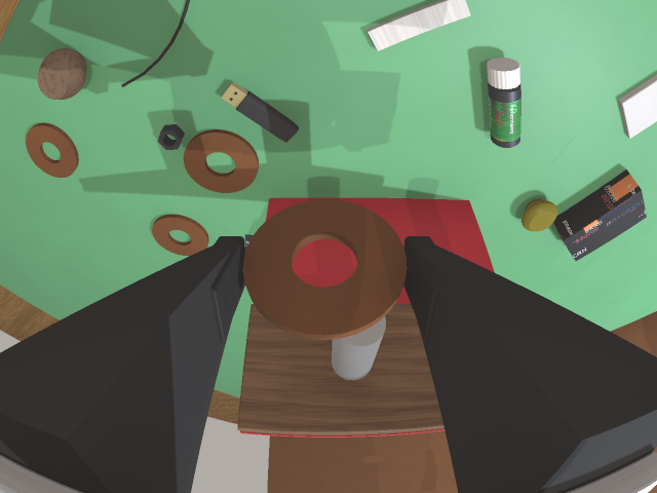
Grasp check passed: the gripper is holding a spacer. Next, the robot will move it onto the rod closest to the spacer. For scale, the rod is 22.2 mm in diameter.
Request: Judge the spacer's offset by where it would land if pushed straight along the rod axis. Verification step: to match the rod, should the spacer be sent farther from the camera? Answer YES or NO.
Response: NO

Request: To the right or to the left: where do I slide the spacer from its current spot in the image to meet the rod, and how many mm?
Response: To the right, 14.8 mm

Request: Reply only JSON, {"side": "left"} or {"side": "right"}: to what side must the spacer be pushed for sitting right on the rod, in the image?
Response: {"side": "right"}
